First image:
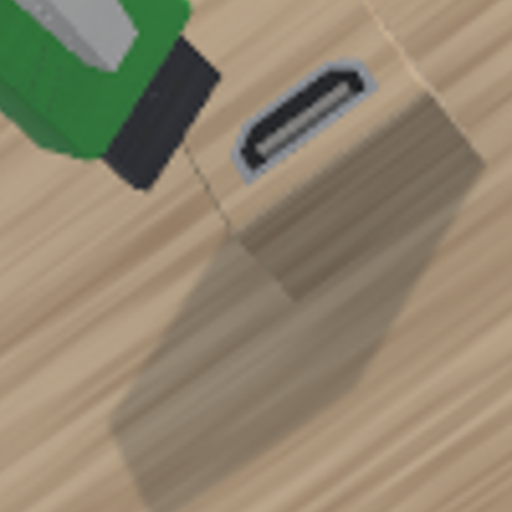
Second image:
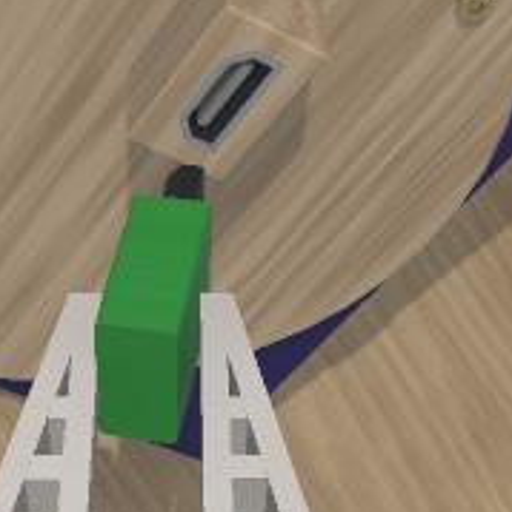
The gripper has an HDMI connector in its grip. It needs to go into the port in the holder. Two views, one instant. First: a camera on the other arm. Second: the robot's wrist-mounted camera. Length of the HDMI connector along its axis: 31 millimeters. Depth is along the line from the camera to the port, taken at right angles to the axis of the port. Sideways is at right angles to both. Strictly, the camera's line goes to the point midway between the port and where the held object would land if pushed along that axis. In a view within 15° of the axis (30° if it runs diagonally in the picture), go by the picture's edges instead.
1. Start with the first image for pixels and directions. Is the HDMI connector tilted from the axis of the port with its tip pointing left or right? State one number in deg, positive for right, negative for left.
1.9

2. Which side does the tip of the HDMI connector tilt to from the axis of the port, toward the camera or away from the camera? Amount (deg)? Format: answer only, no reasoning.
toward, 10.2°

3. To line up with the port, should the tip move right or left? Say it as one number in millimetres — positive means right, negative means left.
11

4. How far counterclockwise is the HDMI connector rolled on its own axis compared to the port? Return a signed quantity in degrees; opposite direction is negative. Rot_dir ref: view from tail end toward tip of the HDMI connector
30.9

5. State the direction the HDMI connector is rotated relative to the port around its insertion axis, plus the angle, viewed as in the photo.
counterclockwise, 30.9°
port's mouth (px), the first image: (299, 114)
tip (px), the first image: (173, 132)
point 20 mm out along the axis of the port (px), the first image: (207, 9)
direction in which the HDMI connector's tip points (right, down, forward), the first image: [0.68, 0.56, 0.47]
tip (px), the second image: (186, 206)
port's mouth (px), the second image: (224, 99)
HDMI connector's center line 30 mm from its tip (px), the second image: (137, 381)
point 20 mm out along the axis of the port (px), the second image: (228, 206)
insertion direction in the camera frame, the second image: [-0.02, -0.68, 0.73]
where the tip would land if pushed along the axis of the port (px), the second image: (186, 155)
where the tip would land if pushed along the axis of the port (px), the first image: (218, 180)

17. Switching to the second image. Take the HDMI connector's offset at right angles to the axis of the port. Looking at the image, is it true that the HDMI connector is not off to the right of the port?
Yes

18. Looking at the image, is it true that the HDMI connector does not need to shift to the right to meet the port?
No

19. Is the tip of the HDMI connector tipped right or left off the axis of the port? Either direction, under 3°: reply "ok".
right

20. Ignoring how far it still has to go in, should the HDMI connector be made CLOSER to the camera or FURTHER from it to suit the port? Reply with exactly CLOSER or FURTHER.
CLOSER

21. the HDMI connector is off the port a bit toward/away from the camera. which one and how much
away, 9 mm
